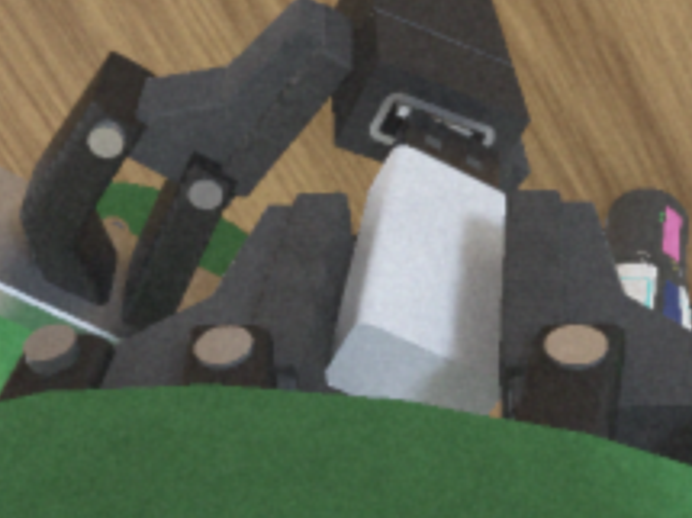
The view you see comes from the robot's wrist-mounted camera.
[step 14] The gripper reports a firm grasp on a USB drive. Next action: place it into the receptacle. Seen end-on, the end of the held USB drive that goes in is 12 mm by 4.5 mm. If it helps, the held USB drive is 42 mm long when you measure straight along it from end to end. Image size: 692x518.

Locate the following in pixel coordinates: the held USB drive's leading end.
(447, 143)
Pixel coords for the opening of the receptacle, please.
(432, 132)
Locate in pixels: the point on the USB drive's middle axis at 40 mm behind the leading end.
(416, 366)
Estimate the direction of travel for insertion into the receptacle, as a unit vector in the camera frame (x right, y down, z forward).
[-0.19, -0.65, 0.74]
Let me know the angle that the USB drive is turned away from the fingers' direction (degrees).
0.0 degrees
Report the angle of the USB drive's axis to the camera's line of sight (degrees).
29.0 degrees
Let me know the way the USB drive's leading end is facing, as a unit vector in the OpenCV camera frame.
[-0.02, -0.57, 0.82]
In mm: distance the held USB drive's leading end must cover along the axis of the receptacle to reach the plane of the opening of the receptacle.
1.9 mm
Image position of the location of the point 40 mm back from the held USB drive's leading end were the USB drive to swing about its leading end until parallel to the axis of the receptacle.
(498, 395)
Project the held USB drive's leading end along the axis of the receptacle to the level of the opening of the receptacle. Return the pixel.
(446, 134)
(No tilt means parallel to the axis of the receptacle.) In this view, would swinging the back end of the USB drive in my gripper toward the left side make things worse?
Yes
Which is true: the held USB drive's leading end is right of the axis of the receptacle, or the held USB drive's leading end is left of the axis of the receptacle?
right
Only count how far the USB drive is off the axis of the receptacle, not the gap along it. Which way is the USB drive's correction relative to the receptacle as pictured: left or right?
Left
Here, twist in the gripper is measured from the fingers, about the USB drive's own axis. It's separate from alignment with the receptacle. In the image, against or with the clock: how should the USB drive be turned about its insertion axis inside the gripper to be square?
against the clock
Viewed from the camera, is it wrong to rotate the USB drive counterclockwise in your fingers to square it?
No
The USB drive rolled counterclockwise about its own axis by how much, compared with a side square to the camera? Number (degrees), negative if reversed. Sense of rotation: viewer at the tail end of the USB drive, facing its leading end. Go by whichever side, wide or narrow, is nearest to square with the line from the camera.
-21.0
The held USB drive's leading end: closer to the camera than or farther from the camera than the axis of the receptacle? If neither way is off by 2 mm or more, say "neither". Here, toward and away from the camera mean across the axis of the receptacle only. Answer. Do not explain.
neither
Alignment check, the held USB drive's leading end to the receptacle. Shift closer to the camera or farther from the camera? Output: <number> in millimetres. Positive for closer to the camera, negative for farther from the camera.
0.6
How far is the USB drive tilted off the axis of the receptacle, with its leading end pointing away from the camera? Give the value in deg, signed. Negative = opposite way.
7.0
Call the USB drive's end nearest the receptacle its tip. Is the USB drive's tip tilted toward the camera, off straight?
No.
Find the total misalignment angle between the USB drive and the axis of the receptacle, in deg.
11.7 degrees
